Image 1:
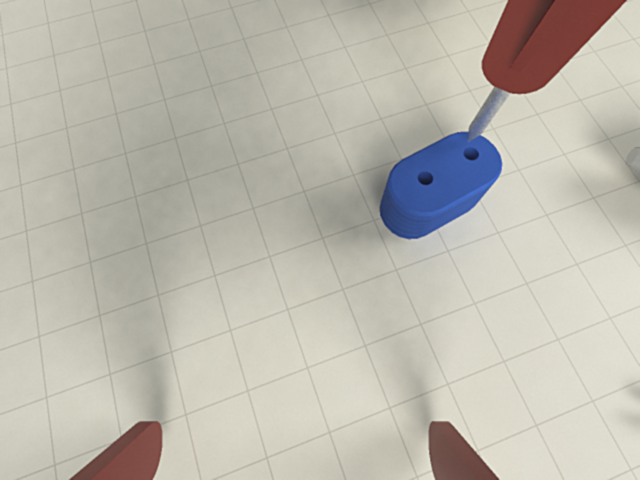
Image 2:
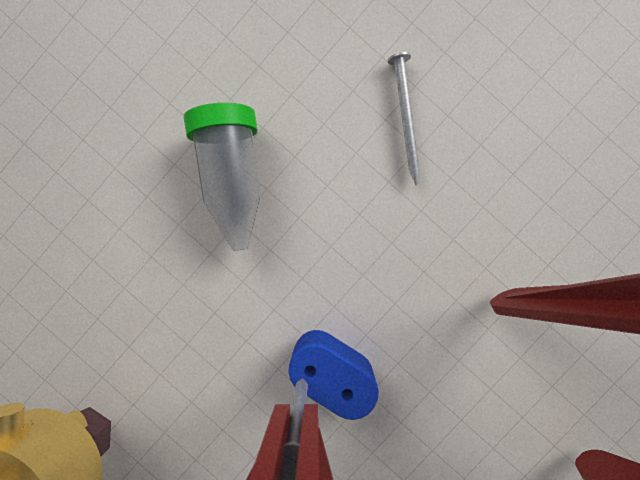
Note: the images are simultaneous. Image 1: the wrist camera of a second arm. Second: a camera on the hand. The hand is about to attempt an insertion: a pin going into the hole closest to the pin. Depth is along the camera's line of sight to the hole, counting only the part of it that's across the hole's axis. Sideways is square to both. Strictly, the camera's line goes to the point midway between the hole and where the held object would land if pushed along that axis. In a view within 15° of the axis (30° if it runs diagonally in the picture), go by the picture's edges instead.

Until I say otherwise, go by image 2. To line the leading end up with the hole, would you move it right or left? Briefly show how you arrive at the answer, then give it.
Leading end at (302, 379), hole at (310, 371)
Gap along the axis ≈ 1.5 mm
Pushed straight in, it lands at (302, 377)
Its miss has a component of 6.3 px left
Scale that way ≈ 2.17 px/mm
Offset = 6.3 / 2.17 = 2.9 mm
So: Right

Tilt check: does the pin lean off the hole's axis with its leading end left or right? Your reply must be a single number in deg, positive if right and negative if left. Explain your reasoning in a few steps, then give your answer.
Leading end at (302, 379)
50 mm back along its center line: (295, 438)
If it were straight, that would be at (290, 444)
The difference has a component of 3.3 px right
At about 3.12 px/mm, that's 3.3 / 3.12 = 1.1 mm
Its back end leans asin(1.1 / 50) = 1° that way, so its leading end points left
So: -1

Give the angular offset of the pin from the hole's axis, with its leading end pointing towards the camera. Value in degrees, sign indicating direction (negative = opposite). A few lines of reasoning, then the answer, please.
Leading end at (302, 379)
50 mm back along its center line: (295, 438)
If it were straight, that would be at (290, 444)
The difference has a component of 6.4 px towards the camera
At about 3.05 px/mm, that's 6.4 / 3.05 = 2.1 mm
Its back end leans asin(2.1 / 50) = 2° that way, so its leading end points away from the camera
So: -2

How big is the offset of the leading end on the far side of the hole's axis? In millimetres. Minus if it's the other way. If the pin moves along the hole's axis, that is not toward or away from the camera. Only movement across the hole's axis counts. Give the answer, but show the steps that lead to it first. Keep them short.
Image 2: leading end at (302, 379), hole at (310, 371)
Image 1: leading end at (468, 141), hole at (471, 153)
Let g be the gap along the axis, d the offset away from image 2's camera, and s the offset to the right in image 2
s ≈ -2.9 mm
In image 2 it looks 3.8 mm out along the axis: 0.38 g + 0.93 d + 0.02 s = 3.8
In image 1 it looks 3.3 mm out along the axis: 0.61 g + 0.04 d - 0.79 s = 3.3
Solving: g = 1.4 mm, d = 3.6 mm
So: 3.6
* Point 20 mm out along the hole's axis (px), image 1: (492, 119)
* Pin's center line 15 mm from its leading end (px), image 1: (484, 116)
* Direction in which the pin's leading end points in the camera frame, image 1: [-0.02, 0.31, 0.95]
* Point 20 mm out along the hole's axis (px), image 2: (307, 390)
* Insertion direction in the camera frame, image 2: [0.03, -0.04, 1.00]
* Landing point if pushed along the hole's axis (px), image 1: (466, 143)
